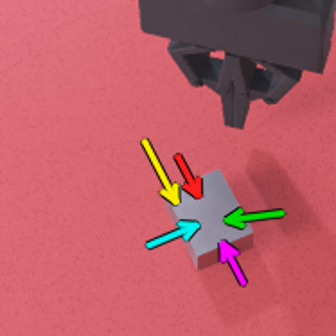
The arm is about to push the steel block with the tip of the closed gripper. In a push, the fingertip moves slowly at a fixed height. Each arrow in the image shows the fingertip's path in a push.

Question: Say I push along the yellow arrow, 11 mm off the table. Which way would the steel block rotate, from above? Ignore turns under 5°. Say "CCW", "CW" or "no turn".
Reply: CCW
